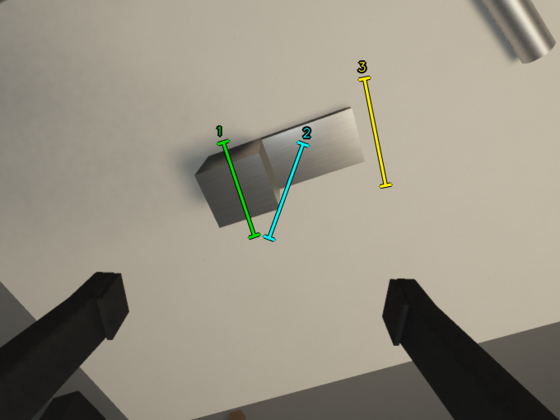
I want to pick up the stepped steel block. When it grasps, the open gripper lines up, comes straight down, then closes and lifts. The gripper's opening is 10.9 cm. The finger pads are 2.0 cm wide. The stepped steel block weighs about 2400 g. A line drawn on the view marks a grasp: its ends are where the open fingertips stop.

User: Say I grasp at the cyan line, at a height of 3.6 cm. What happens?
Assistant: It slips out of the fingers as they lift.
